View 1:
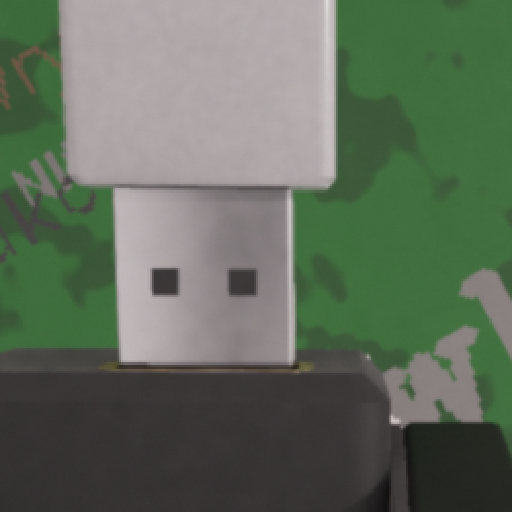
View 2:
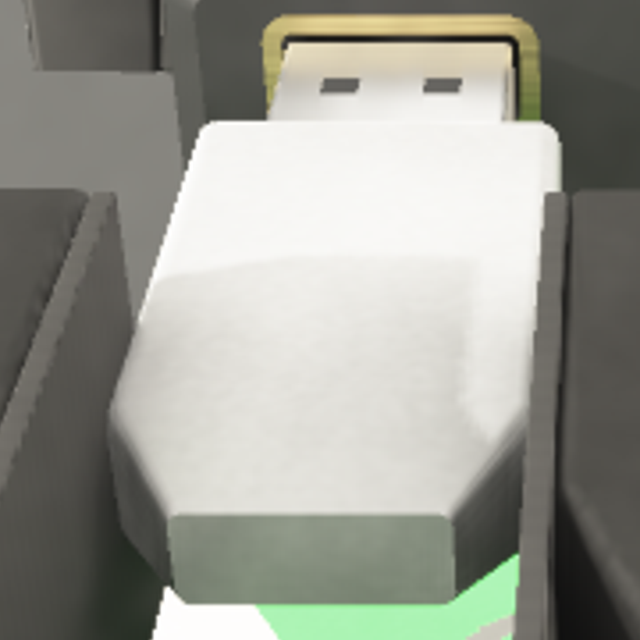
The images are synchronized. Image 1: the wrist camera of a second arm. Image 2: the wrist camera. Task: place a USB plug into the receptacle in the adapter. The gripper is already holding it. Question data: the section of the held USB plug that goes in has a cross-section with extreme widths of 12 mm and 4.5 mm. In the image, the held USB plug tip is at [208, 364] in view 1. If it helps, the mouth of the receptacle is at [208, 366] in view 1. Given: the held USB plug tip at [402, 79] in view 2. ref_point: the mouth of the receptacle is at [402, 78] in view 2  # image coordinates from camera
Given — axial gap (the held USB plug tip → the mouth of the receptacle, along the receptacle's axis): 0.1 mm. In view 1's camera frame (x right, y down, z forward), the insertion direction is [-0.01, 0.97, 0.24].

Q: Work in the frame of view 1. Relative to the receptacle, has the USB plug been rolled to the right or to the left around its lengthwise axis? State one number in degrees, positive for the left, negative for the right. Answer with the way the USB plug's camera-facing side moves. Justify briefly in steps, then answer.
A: Across its leading end, its midline runs from [123, 364] to [294, 365]
Matched to the receptacle, that would run from [123, 364] to [294, 365]
So it's rolled about 0°
Final answer: 0
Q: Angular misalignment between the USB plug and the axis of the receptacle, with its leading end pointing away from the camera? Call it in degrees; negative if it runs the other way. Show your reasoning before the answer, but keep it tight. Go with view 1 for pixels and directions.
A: If it were straight, the USB plug would be seen about 86° from end-on
It's seen about 86° from end-on
Its back end leans 86 - 86 = 0°
Final answer: 0
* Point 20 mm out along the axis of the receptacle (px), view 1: [202, 65]
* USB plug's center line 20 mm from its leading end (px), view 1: [202, 62]
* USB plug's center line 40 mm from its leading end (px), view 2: [324, 496]
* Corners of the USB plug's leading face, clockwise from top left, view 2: [287, 40], [512, 41], [514, 117], [294, 117]
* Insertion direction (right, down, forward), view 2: [-0.02, -0.56, 0.83]
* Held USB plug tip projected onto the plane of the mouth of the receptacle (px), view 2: [402, 78]
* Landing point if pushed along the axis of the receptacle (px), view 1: [208, 366]
